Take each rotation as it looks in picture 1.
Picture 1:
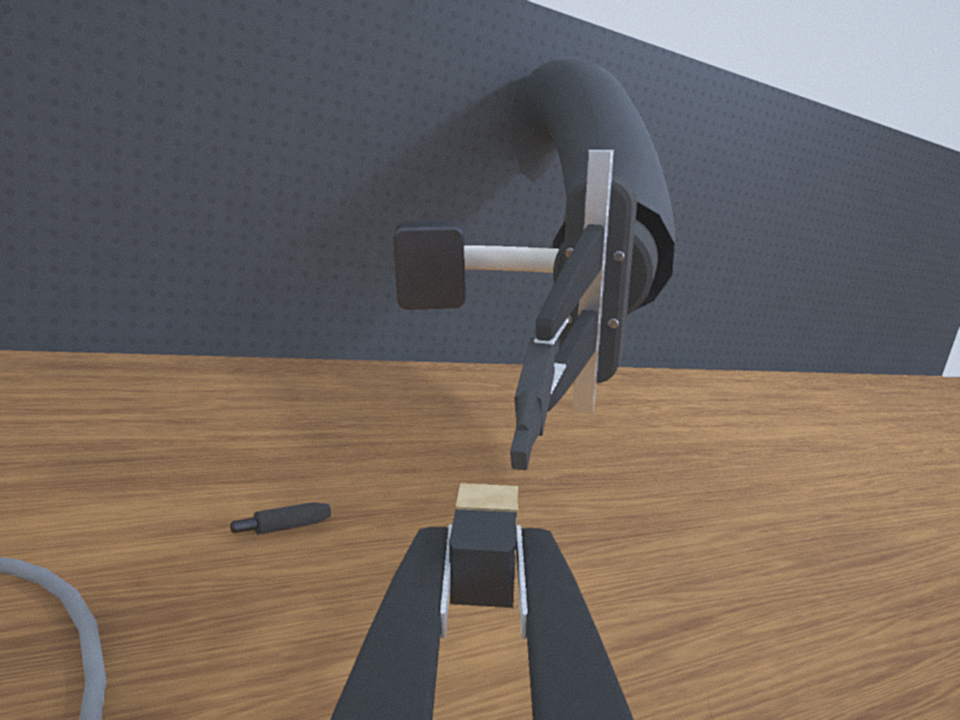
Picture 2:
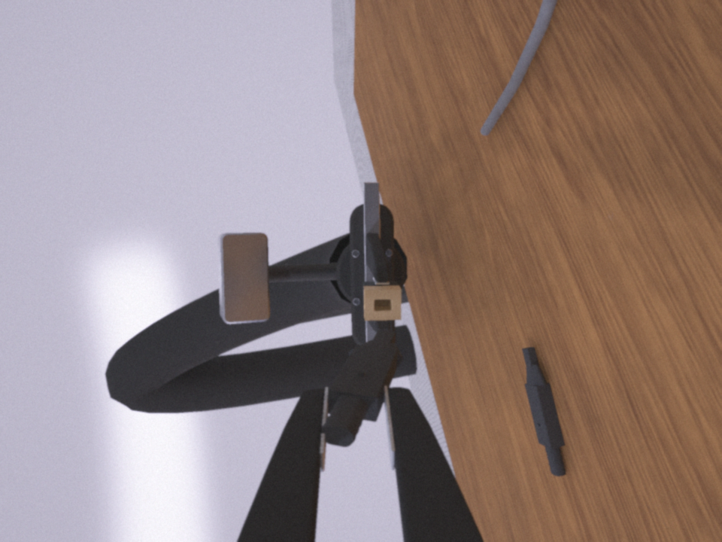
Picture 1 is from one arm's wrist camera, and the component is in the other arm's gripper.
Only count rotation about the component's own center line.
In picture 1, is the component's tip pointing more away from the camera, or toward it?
toward
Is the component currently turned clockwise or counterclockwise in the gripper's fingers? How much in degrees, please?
counterclockwise, 3°
